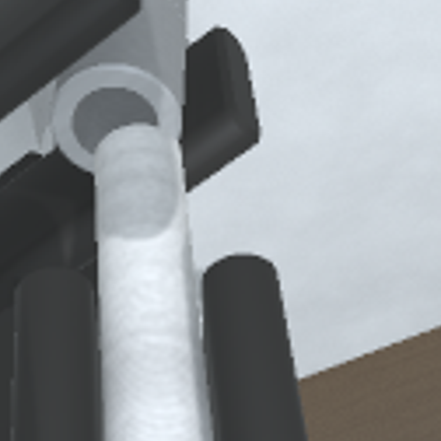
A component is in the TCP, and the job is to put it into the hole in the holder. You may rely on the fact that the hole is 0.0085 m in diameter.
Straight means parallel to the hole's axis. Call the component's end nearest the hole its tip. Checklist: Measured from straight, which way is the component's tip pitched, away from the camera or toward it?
The tip is pitched 8.2° toward the camera.
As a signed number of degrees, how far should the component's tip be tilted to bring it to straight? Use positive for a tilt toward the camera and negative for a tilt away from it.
-8.2°
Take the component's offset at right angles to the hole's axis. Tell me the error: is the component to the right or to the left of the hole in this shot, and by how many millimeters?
To the right, 2.4 millimeters
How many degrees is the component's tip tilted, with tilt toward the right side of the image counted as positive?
-6.9°
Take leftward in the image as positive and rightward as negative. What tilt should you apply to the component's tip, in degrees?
-6.9°
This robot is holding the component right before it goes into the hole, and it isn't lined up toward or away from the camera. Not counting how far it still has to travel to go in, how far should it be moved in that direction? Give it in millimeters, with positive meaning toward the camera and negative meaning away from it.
-1.3 mm
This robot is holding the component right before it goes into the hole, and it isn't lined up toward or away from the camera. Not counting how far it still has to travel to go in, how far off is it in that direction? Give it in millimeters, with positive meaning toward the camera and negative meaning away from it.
+1.3 mm
